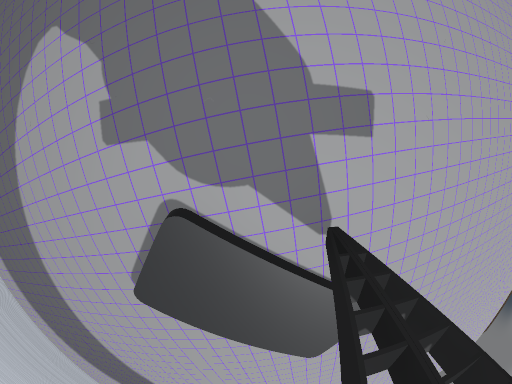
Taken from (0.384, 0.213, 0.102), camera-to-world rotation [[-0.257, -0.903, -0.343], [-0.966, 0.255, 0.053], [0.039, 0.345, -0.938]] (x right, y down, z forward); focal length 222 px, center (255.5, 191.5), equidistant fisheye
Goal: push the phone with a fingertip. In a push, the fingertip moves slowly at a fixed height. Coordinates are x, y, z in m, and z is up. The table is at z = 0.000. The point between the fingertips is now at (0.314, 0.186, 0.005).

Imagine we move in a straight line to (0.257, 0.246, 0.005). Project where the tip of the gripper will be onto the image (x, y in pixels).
(251, 321)

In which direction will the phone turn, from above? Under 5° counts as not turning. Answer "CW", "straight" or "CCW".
straight
